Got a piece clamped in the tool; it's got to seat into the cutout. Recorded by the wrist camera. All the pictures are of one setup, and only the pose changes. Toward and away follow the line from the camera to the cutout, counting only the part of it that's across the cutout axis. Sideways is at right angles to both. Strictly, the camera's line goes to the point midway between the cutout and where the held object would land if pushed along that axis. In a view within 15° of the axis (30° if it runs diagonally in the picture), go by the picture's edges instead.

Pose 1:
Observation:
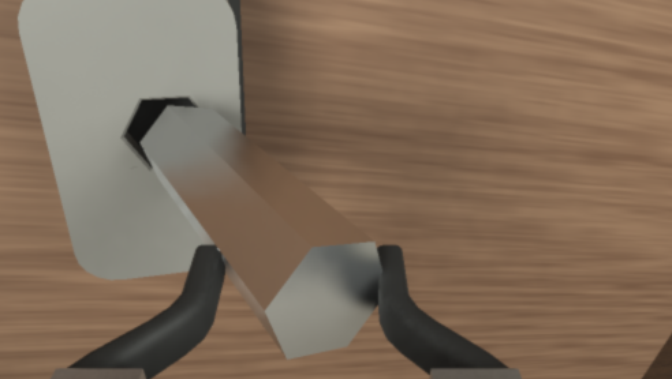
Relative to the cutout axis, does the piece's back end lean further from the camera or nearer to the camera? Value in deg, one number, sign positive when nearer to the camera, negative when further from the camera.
6
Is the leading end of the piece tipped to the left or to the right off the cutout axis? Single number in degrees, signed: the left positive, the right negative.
16
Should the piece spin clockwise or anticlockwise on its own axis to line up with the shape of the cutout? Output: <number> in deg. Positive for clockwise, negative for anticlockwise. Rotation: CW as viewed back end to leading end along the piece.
-13
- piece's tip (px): [185, 144]
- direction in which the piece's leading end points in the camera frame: [-0.52, -0.38, 0.76]

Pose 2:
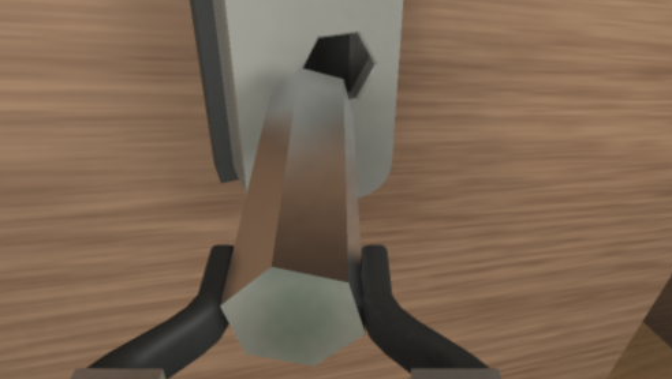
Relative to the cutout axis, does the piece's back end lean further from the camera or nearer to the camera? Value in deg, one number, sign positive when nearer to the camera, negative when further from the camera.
13
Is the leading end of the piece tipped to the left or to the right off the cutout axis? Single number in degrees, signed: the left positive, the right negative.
-16
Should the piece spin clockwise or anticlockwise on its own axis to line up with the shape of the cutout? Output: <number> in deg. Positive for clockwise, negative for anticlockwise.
-16
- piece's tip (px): [312, 107]
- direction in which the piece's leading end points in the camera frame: [0.00, -0.56, 0.83]

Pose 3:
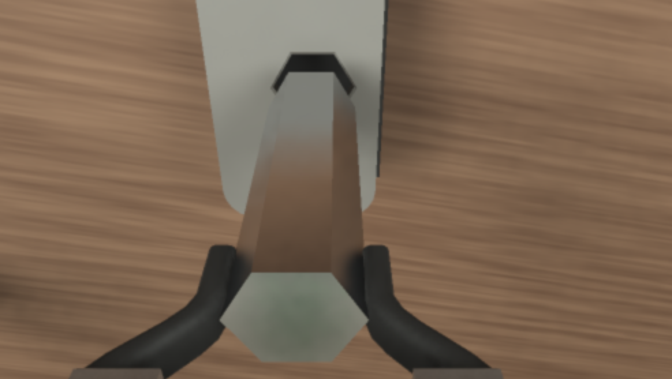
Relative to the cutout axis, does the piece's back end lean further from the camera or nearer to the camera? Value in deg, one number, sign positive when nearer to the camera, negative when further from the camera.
0
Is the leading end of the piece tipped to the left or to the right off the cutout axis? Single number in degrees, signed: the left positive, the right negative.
0
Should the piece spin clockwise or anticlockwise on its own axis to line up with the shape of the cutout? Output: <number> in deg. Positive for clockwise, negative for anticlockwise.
0
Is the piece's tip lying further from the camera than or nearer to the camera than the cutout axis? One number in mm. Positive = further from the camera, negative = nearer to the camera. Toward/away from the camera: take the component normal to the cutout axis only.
0.0
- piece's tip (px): [312, 107]
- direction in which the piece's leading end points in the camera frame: [0.00, -0.56, 0.83]

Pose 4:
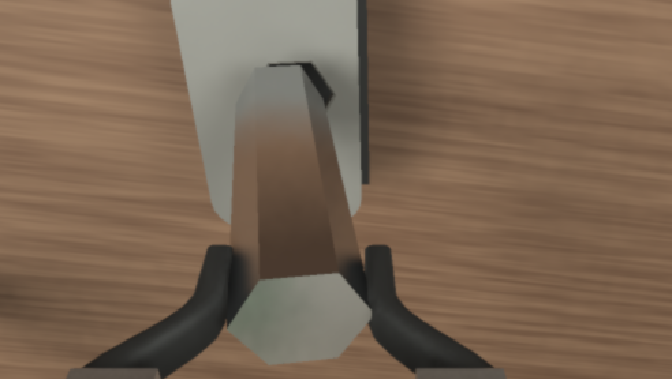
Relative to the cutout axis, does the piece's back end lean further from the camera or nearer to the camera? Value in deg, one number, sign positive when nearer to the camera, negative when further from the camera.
-2
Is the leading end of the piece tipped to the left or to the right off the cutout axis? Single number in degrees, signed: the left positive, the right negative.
8
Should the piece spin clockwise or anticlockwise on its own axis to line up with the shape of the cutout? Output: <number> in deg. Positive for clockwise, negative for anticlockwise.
-3
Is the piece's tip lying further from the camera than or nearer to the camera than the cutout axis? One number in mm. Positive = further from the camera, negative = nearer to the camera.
-6.1
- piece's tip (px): [279, 101]
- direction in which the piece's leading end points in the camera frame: [-0.13, -0.58, 0.80]
